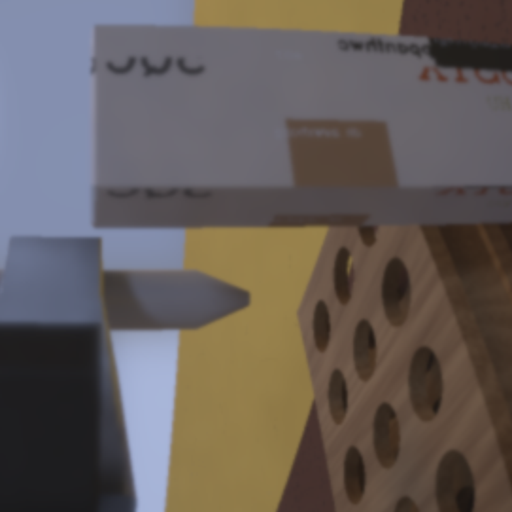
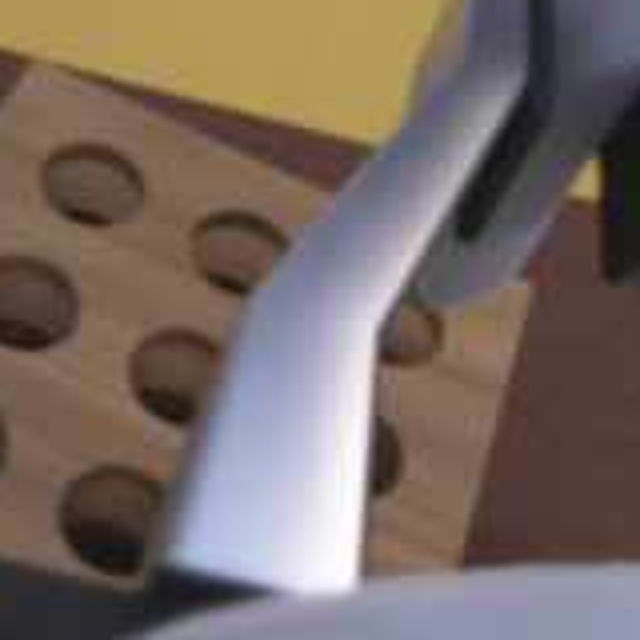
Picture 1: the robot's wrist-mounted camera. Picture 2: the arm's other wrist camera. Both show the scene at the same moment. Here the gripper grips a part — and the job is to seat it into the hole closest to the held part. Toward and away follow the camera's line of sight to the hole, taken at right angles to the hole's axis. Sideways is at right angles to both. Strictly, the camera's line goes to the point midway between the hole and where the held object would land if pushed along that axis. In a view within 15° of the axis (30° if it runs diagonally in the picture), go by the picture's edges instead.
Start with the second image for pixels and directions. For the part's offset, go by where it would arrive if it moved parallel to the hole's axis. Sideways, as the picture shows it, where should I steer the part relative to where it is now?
Further right
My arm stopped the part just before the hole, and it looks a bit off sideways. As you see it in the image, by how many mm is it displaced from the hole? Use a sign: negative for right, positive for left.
+0.9 mm
